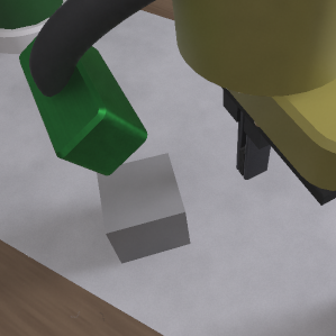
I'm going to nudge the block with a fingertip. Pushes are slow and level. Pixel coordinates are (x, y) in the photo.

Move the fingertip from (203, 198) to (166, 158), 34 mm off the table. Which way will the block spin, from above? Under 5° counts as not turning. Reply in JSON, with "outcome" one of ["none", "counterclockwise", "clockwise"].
{"outcome": "counterclockwise"}
